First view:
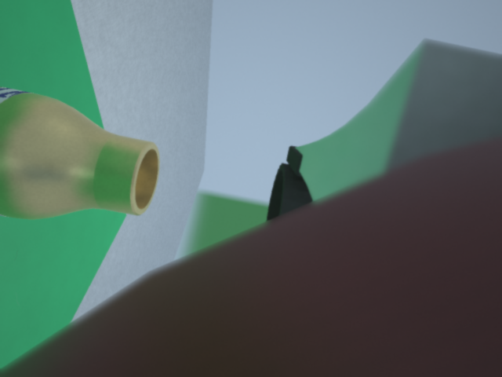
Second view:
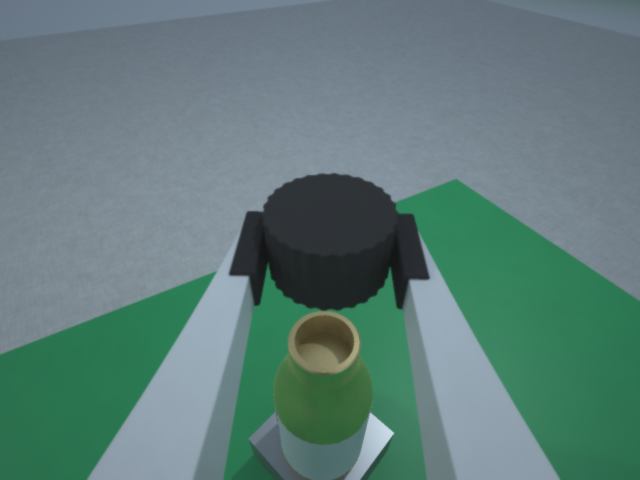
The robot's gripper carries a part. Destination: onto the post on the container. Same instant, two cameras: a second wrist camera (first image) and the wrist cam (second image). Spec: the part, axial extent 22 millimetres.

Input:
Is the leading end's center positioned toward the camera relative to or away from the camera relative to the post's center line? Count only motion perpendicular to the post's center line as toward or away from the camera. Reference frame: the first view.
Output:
toward
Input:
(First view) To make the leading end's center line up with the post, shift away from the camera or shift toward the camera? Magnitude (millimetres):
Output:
away, 5 mm
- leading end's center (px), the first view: [273, 209]
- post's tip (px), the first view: [147, 179]
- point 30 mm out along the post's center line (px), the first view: [217, 192]
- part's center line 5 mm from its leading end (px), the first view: [285, 211]
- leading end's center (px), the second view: [328, 263]
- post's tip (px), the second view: [324, 339]
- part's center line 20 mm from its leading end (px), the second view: [329, 214]
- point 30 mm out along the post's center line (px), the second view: [325, 296]
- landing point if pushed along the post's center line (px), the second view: [325, 351]
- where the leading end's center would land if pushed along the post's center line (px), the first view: [142, 184]
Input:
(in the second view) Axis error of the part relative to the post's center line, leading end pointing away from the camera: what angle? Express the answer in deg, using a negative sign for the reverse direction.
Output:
-1.3
